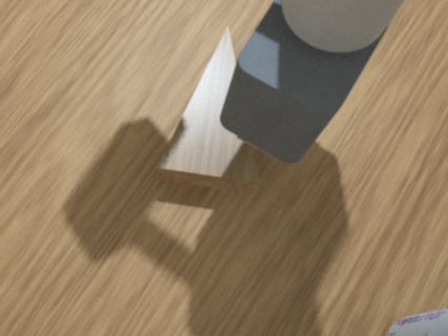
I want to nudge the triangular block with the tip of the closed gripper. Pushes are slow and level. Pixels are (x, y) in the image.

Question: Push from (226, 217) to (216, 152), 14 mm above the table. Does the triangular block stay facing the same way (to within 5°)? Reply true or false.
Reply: true
